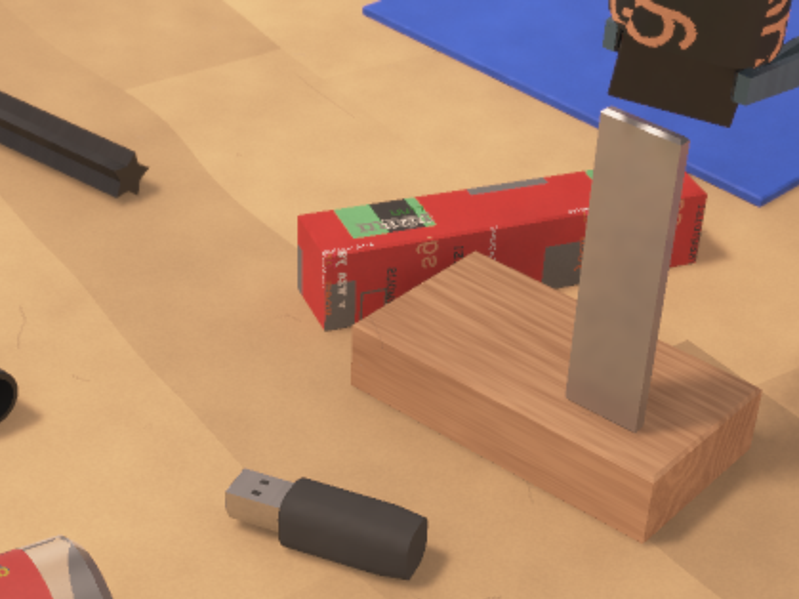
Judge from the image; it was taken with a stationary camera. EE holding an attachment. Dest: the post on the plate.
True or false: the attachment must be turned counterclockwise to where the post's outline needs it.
False

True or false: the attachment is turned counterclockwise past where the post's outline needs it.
True

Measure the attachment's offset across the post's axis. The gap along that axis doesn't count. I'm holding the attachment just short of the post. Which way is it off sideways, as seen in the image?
Right.

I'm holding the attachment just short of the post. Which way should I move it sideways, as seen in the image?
Left.

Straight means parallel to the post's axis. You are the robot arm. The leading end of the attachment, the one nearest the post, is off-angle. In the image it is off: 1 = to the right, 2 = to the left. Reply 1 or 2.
2

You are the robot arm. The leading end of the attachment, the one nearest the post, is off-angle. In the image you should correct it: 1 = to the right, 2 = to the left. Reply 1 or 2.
1

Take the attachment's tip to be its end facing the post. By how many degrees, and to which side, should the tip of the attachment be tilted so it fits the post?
6° to the right

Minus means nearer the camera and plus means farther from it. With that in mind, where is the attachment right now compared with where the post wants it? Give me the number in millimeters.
+1.5 mm

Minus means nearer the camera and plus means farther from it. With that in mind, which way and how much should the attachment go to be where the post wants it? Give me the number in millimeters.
-1.5 mm

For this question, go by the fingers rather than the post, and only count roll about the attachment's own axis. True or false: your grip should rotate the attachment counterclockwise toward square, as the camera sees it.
False

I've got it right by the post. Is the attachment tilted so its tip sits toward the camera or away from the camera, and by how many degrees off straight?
Tip away from the camera, 15°

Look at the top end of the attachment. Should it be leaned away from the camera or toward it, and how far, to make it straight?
Away from the camera, 15 degrees

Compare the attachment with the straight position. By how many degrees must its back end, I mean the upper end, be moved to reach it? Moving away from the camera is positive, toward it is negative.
+15°
